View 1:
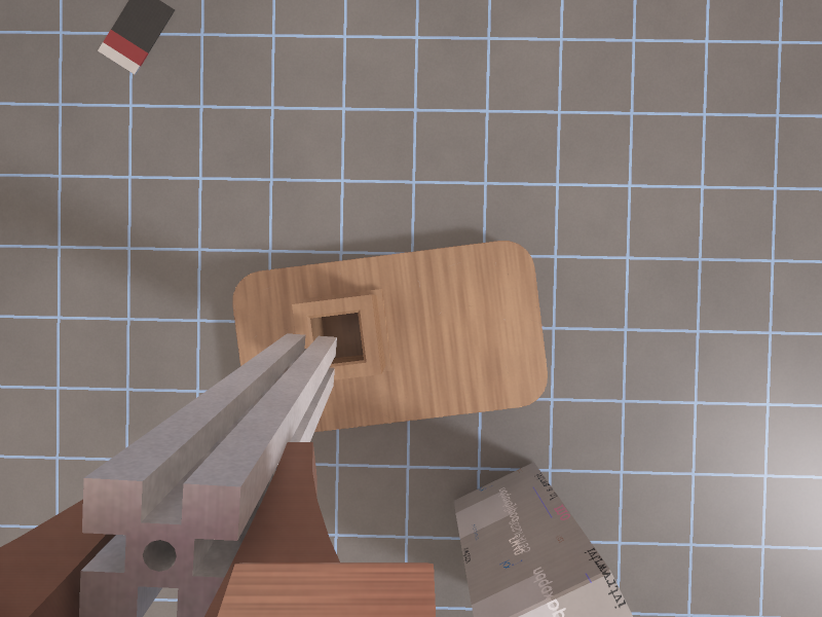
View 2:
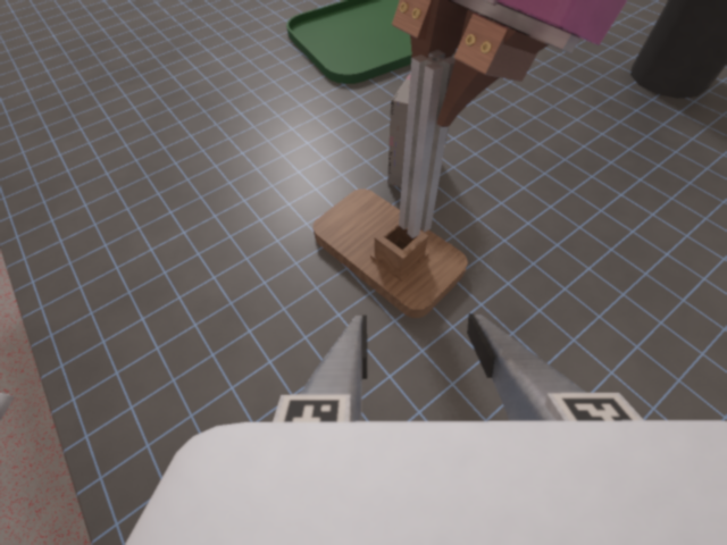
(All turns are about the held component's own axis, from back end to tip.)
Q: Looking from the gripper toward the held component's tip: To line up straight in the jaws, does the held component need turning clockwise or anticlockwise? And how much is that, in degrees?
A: Anticlockwise, 4.8 degrees
